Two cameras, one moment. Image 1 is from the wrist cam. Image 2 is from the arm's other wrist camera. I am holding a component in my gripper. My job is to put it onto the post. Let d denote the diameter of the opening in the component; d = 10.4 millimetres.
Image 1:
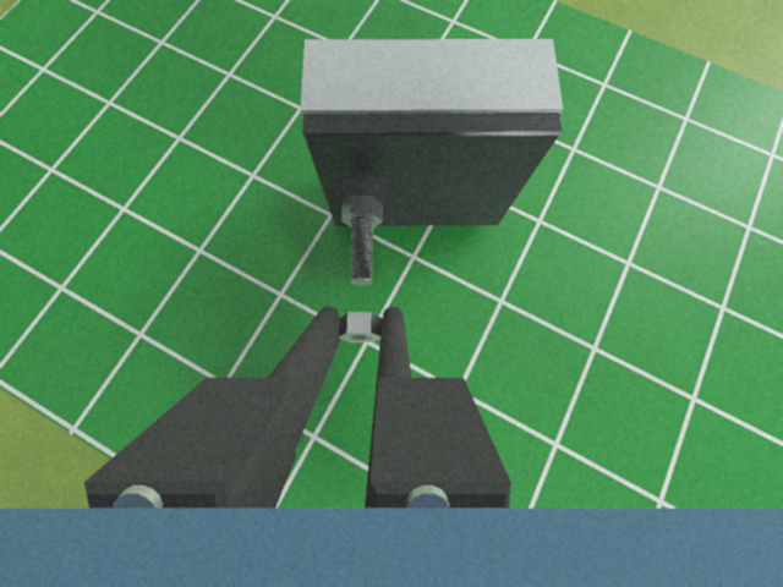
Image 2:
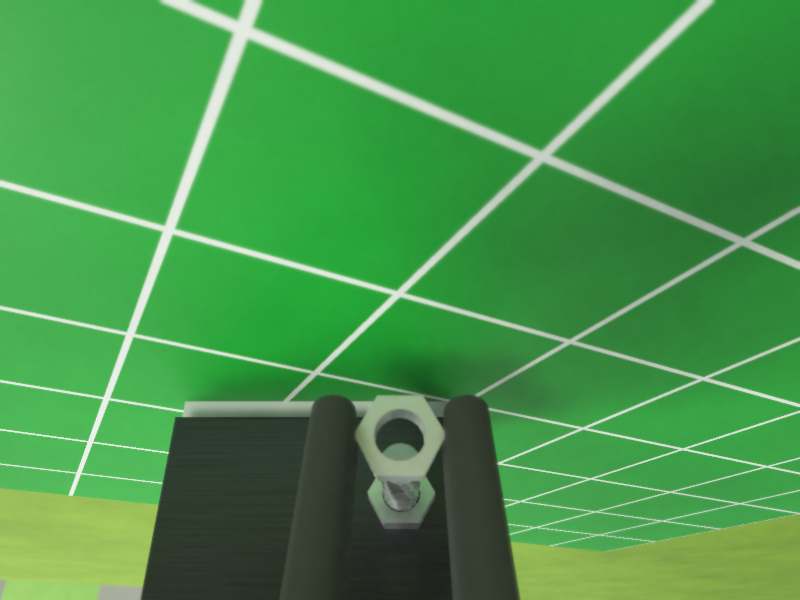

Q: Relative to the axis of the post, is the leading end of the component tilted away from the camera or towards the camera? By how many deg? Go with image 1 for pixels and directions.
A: away, 7°
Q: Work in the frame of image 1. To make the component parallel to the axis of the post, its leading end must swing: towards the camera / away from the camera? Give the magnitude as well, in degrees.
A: towards, 7°
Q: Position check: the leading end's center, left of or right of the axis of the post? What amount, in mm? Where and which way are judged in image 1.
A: 0 mm
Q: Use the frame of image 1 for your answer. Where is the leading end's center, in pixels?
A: (361, 318)
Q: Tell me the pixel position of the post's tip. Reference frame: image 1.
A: (361, 282)
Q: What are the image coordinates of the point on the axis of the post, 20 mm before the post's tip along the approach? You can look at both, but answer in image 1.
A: (361, 328)
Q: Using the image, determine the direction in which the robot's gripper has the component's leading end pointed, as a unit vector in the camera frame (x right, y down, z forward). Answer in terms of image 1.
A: [0.00, -0.93, 0.37]
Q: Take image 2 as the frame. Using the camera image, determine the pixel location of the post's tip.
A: (400, 462)
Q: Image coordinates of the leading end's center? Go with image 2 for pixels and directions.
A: (400, 442)
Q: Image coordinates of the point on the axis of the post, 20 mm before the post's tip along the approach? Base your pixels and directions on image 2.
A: (399, 435)
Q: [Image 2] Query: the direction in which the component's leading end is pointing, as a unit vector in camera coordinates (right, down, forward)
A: [0.00, 0.39, 0.92]
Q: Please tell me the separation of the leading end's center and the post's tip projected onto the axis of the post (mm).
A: 15 mm
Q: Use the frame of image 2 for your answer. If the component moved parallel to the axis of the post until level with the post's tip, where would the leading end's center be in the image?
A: (400, 462)
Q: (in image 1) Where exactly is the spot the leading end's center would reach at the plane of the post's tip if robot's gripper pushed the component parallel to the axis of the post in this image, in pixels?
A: (361, 282)
